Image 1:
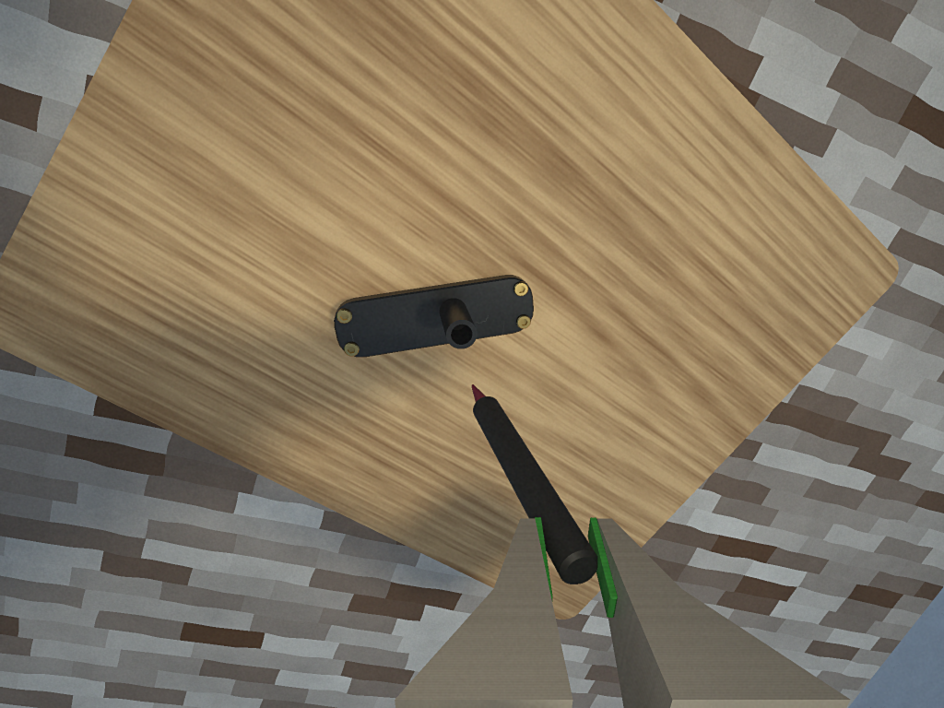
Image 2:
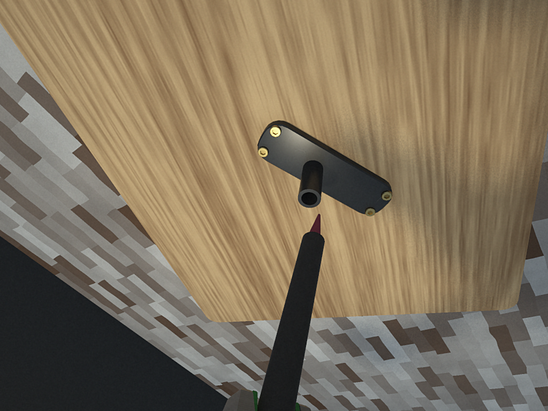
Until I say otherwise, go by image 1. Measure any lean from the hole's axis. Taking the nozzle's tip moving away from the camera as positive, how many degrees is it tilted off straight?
-2°

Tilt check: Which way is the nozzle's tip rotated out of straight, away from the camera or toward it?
The tip is rotated 2° toward the camera.

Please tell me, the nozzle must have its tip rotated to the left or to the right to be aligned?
To the right.

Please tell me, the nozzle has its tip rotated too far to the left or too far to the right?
Too far to the left.

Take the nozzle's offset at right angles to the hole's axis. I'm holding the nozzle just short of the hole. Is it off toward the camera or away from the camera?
It's off away from the camera.

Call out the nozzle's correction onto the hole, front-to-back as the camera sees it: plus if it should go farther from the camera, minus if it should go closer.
-11 mm
